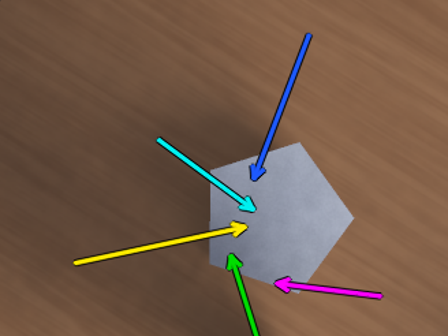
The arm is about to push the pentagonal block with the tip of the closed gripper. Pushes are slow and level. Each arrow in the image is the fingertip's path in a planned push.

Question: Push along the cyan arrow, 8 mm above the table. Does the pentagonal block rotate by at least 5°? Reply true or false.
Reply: false

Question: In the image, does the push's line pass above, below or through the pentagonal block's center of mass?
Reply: Through it

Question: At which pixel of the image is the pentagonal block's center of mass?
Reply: [271, 220]

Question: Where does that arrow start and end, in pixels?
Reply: From [158, 140] to [252, 209]
